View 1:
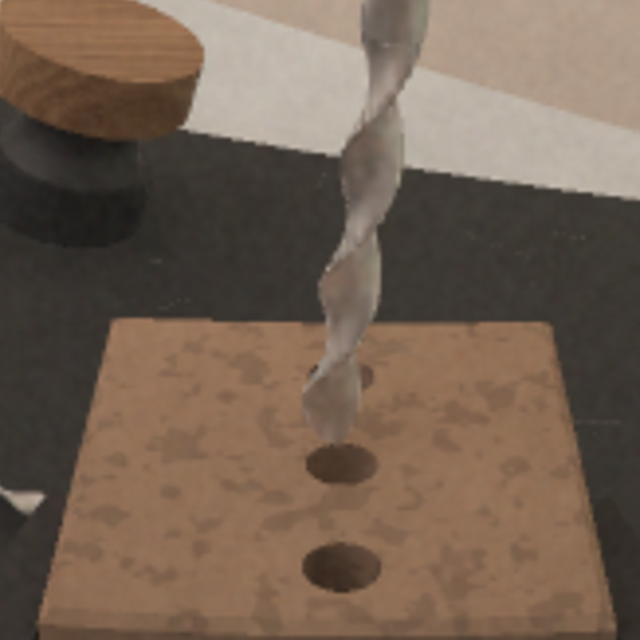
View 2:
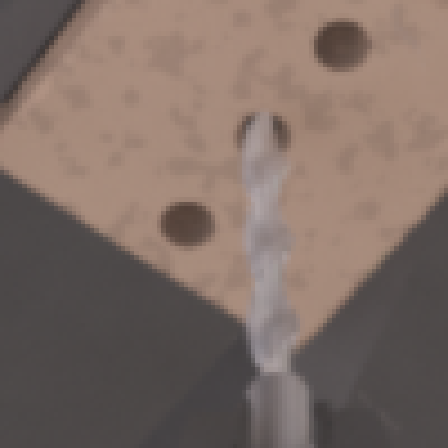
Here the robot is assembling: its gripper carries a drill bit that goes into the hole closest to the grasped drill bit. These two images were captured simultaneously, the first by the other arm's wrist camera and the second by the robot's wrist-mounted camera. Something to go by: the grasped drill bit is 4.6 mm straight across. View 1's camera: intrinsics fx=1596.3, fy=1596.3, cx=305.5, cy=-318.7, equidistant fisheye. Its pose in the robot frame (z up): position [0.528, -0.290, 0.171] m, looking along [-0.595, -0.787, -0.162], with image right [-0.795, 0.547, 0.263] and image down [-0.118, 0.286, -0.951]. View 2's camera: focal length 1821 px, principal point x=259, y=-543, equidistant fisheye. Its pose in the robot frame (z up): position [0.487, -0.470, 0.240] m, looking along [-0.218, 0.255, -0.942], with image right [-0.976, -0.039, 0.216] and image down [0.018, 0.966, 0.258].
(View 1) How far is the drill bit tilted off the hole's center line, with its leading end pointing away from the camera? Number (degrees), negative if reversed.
7
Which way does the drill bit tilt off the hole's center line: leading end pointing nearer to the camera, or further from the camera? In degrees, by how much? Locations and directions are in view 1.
further, 7°
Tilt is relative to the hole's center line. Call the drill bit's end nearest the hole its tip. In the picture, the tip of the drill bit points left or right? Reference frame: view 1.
left
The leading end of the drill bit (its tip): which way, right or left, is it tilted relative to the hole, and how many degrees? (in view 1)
Left, 7°
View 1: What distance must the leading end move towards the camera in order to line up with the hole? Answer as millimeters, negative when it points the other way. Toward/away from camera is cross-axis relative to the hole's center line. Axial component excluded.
1.8
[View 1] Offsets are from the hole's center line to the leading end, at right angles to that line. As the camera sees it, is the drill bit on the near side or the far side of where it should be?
the far side
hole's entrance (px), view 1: x=341, y=464
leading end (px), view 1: x=325, y=428
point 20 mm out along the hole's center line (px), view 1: x=345, y=249
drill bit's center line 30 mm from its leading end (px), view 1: x=378, y=115
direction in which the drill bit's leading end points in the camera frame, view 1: [-0.12, 0.95, 0.28]
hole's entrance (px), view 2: x=263, y=138
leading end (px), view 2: x=263, y=128
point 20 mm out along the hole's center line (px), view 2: x=265, y=237
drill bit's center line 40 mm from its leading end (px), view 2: x=279, y=416
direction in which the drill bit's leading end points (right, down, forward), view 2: [-0.03, -0.27, 0.96]
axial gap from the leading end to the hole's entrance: 2.3 mm
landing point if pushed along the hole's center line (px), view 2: x=263, y=118
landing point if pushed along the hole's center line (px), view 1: x=325, y=450
